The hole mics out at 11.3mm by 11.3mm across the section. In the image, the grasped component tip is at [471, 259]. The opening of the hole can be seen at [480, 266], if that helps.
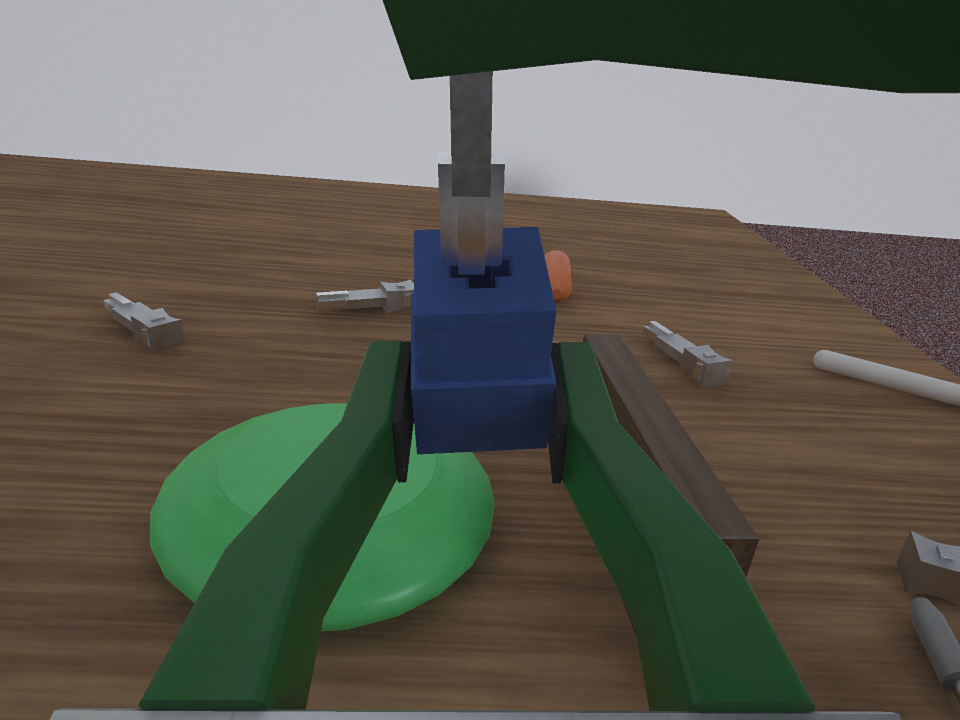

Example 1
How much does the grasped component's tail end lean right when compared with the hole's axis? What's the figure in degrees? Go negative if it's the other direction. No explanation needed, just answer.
-1
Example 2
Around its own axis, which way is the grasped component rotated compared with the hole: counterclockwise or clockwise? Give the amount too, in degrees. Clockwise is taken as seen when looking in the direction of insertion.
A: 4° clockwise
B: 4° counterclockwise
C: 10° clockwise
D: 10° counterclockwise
A
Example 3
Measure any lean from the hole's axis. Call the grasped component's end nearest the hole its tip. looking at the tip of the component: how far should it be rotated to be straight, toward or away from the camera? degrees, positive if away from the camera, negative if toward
+6°
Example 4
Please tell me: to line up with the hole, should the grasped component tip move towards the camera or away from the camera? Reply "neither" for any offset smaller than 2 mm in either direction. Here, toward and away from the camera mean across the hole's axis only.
neither
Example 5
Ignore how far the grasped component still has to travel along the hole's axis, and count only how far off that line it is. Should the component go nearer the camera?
No
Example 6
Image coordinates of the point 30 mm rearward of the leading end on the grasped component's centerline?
[471, 92]
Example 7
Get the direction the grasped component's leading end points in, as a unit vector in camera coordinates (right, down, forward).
[-0.01, 0.77, 0.64]
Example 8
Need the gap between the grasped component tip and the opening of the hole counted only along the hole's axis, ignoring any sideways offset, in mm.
2.8 mm
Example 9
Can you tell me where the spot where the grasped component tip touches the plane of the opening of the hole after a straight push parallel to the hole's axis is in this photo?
[471, 271]
